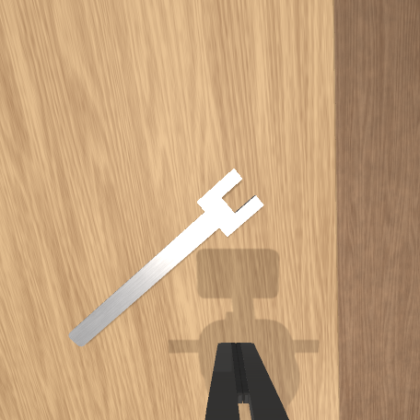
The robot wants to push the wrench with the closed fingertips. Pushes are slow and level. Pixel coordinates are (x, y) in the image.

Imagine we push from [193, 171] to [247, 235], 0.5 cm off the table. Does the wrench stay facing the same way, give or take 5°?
No
